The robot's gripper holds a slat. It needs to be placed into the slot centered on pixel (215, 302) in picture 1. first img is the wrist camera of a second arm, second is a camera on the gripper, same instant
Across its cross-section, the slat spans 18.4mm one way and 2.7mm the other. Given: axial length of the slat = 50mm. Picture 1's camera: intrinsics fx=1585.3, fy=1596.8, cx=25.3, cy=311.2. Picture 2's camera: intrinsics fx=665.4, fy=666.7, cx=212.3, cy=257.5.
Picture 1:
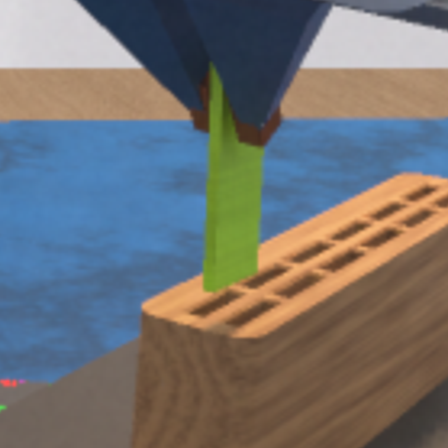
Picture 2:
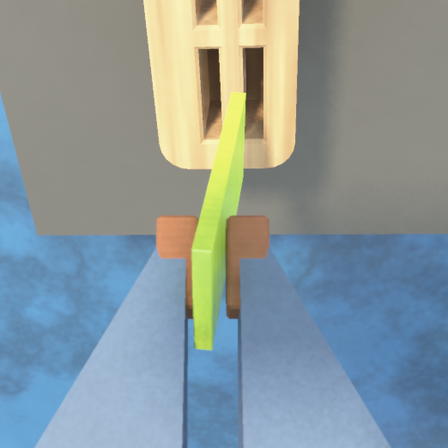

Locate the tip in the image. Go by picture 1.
[230, 282]

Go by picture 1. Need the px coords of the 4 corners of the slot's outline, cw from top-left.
[185, 311], [227, 289], [243, 293], [201, 316]

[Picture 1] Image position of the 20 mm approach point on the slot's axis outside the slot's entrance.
[223, 214]

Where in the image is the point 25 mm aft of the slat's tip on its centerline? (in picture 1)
[235, 166]

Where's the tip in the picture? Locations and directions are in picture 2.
[237, 135]

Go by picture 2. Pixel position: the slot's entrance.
[210, 97]

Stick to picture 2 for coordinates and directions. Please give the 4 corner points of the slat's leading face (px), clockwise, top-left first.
[231, 91], [246, 92], [243, 176], [230, 175]

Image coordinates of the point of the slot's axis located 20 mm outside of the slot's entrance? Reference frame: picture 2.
[203, 145]

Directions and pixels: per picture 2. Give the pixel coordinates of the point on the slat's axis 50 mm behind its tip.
[202, 301]

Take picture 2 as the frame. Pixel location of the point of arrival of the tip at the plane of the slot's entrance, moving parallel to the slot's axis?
[238, 119]

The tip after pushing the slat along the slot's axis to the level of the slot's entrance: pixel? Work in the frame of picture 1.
[227, 314]

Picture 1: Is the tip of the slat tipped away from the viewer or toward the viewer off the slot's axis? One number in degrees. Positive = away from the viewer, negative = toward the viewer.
-2.1

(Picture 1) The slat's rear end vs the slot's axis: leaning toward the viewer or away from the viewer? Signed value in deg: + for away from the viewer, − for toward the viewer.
2.1

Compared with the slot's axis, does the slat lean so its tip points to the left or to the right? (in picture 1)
Right

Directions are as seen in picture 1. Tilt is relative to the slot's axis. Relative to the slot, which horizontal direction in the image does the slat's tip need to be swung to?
Left

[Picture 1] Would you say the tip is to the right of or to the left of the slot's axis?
Right

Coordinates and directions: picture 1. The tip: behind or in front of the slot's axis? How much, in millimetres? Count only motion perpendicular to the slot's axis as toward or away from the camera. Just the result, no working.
In front, 6.9 mm

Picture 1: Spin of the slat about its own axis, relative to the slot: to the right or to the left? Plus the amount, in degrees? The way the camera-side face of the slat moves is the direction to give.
Left, 2.9°
